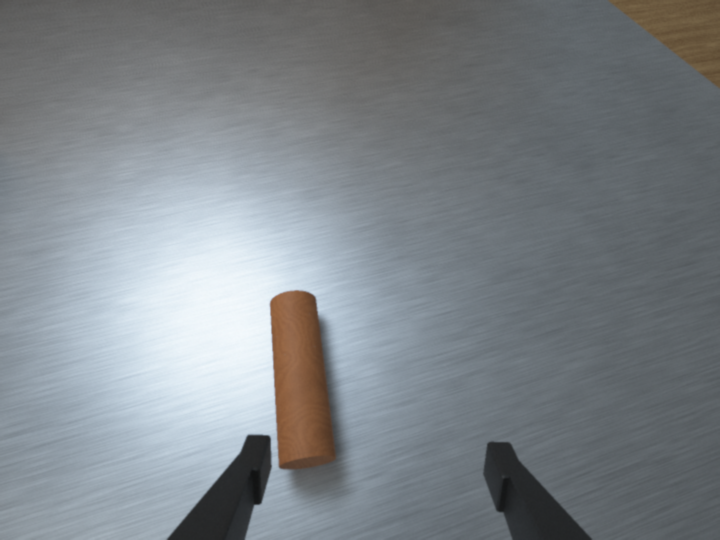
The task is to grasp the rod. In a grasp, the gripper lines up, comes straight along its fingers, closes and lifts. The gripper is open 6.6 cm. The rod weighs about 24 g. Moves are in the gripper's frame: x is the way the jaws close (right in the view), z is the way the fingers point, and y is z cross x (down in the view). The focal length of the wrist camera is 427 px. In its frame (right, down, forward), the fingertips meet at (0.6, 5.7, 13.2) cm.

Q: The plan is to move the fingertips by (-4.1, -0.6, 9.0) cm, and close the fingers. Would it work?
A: Yes

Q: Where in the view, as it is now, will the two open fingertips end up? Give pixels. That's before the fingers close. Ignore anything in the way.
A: (227, 316) and (357, 320)
